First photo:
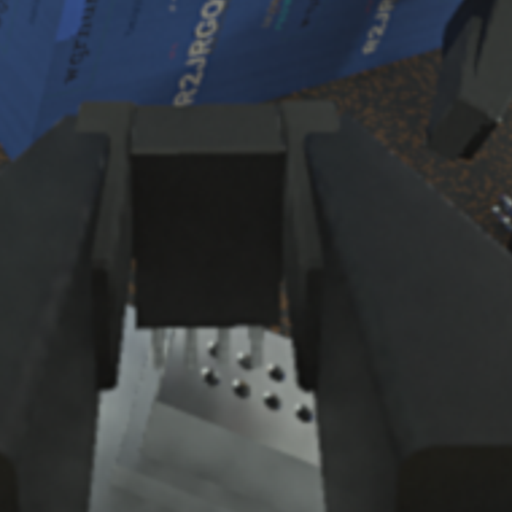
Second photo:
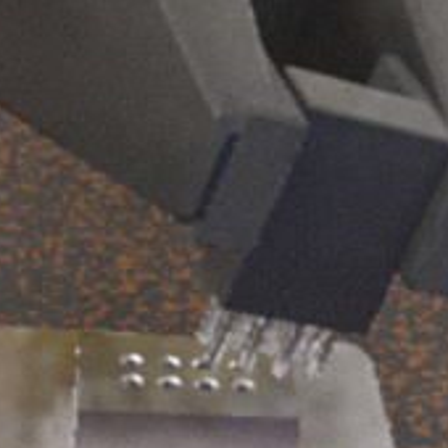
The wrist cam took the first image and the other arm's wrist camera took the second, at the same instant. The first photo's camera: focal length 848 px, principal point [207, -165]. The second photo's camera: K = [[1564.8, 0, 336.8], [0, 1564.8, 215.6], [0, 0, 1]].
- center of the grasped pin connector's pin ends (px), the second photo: [256, 358]
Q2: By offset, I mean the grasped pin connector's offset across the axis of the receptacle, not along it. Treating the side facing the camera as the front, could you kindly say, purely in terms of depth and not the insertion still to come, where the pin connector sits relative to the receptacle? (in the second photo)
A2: Behind it
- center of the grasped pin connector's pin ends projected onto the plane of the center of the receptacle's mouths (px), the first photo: [202, 362]
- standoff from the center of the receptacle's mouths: 2 mm
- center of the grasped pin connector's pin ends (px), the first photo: [207, 350]
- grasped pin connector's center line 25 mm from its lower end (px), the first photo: [207, 151]
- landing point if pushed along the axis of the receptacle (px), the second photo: [254, 374]
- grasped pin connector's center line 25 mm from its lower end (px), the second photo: [359, 133]
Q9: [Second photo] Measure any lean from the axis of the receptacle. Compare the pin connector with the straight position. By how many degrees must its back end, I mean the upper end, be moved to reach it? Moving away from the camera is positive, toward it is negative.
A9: -2°
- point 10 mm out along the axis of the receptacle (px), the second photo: [196, 281]
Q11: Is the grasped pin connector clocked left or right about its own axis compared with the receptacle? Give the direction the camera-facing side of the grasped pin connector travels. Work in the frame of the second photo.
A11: right
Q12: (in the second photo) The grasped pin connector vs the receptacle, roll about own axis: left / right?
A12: right
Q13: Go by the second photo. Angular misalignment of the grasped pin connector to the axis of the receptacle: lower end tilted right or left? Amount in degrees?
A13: left, 15°
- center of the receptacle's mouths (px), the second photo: [187, 373]
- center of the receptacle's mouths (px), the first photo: [259, 381]
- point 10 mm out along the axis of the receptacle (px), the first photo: [285, 313]
